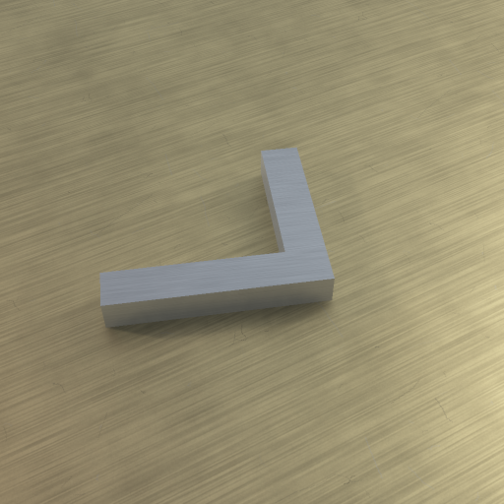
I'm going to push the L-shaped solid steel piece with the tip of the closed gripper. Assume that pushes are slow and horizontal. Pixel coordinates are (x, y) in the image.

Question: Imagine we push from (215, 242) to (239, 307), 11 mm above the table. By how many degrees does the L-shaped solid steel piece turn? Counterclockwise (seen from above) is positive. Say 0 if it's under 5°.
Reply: 18
